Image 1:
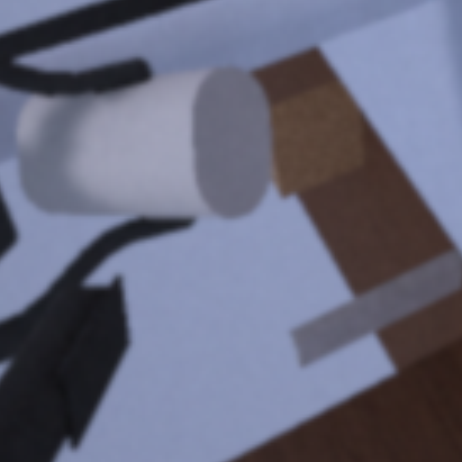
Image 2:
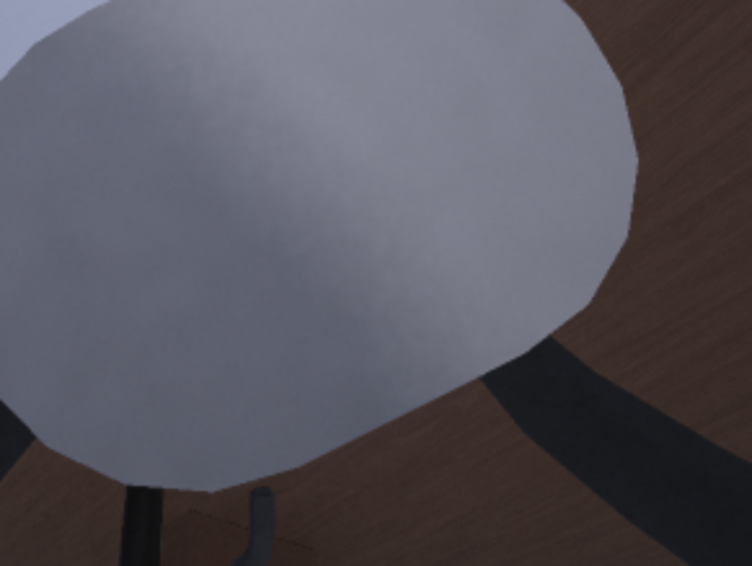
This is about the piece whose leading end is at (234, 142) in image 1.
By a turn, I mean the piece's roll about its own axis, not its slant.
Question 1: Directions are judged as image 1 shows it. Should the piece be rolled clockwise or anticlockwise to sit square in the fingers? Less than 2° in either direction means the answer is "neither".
anticlockwise
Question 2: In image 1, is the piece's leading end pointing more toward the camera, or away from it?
toward
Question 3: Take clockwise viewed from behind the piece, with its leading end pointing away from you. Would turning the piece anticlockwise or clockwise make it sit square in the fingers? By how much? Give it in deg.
24° clockwise
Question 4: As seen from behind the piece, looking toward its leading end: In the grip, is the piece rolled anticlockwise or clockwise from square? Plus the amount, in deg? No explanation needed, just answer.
24° anticlockwise
